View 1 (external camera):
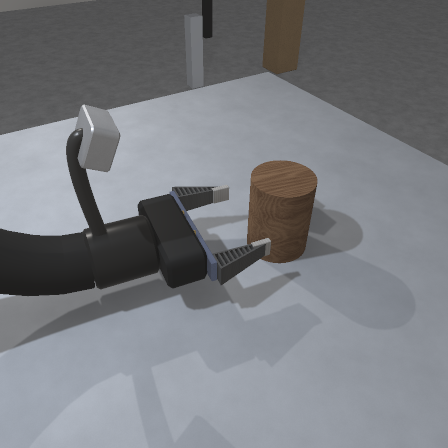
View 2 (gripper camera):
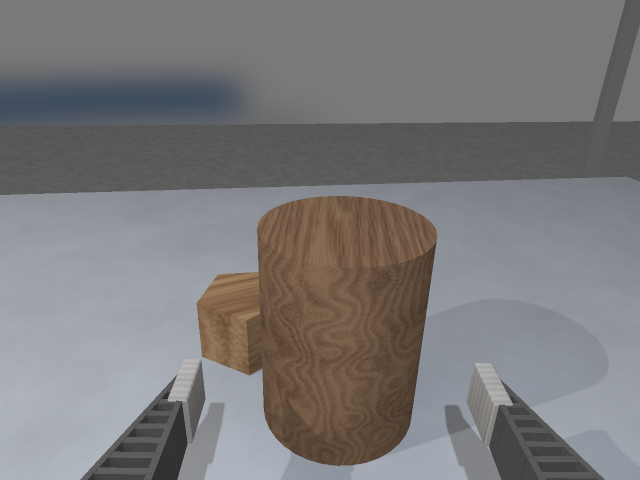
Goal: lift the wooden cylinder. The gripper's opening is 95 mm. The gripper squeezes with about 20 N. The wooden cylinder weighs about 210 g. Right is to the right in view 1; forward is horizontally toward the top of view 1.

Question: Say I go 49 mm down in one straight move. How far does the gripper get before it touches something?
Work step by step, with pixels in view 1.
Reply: Path of the gripper's tip: (247, 217) to (245, 249)
Height above the table: 48 mm to -1 mm
After 18 mm, the body of the gripper hits the table at (153, 276).
Answer: About 18 mm
